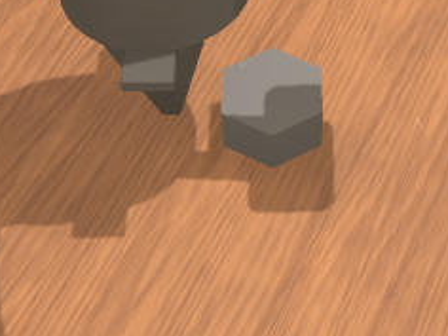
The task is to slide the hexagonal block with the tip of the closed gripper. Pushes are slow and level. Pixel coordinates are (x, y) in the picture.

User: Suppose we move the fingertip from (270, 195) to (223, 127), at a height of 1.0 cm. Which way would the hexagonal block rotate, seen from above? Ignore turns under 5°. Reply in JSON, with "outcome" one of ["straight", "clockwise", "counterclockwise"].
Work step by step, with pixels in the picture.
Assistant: In the picture, it goes mostly up.
The center of mass is at (272, 106).
The push's line passes left of the center of mass.
Pushing up, left of the center of mass, turns it clockwise.
Answer: {"outcome": "clockwise"}
